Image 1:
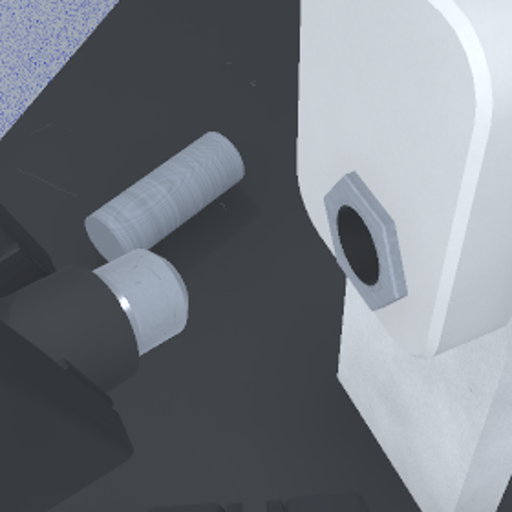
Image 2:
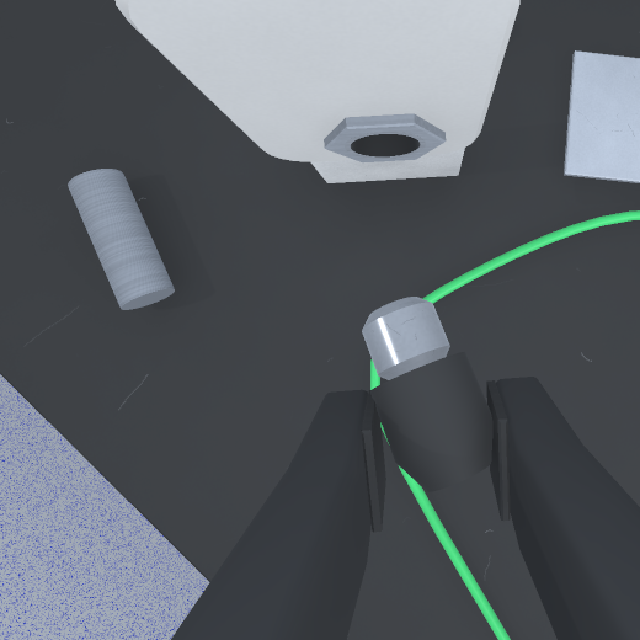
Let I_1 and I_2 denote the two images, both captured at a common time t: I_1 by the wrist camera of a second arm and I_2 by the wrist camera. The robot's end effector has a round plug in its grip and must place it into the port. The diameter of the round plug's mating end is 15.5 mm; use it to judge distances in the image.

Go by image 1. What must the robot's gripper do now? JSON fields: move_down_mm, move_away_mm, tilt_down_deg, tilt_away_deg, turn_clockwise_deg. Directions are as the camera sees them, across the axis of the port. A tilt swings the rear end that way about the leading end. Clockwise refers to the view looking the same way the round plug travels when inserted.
{"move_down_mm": 5.1, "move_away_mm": 7.0, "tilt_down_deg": -8, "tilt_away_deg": 19, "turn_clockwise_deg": 0}
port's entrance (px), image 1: [357, 245]
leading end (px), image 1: [167, 285]
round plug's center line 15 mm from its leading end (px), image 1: [93, 325]
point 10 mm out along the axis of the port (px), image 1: [309, 263]
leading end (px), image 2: [393, 307]
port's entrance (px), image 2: [385, 146]
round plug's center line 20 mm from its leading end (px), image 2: [429, 400]
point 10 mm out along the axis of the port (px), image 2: [388, 188]
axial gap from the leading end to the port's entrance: 37.2 mm
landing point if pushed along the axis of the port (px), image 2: [383, 132]
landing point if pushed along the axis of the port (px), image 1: [361, 214]

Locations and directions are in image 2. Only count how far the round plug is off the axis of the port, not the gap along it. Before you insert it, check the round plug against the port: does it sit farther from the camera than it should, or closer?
Closer
